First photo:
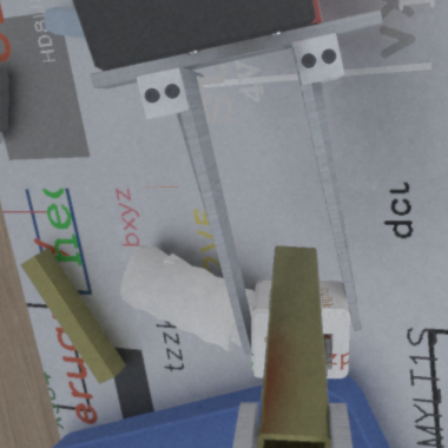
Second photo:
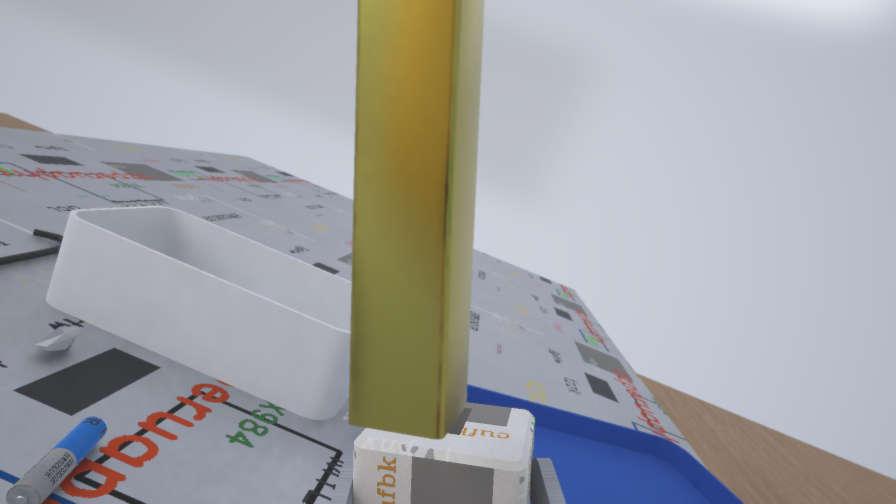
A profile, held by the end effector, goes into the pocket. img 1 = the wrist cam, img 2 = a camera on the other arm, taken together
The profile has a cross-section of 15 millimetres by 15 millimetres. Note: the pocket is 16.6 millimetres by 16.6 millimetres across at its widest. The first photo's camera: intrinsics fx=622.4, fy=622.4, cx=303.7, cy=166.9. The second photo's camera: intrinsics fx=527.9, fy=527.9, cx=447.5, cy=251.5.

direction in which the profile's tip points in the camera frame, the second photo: [-0.04, 0.99, 0.10]
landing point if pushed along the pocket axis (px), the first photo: [294, 242]
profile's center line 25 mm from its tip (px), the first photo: [294, 300]
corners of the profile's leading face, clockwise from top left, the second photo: [345, 424], [385, 390], [467, 402], [442, 440]
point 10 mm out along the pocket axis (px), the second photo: [435, 378]
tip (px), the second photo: [410, 412]
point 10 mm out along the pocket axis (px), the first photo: [312, 366]
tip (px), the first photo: [294, 266]

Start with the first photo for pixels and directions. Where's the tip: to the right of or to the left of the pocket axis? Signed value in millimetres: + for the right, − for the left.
-6.0
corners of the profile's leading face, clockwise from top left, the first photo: [274, 245], [317, 247], [314, 286], [272, 284]
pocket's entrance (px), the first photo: [312, 351]
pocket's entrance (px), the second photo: [434, 416]

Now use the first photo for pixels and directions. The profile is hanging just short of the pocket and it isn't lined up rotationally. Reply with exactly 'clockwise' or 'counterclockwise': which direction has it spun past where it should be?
clockwise

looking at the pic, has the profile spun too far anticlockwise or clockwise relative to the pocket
clockwise
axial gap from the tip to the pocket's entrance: 21.0 mm
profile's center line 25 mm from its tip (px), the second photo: [415, 255]
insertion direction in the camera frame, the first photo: [-0.01, -0.28, 0.96]

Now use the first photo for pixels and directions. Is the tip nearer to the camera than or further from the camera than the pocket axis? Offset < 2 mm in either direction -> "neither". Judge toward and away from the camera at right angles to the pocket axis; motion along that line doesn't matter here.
nearer

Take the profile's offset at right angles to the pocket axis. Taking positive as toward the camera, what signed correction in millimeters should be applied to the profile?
-47.9 mm
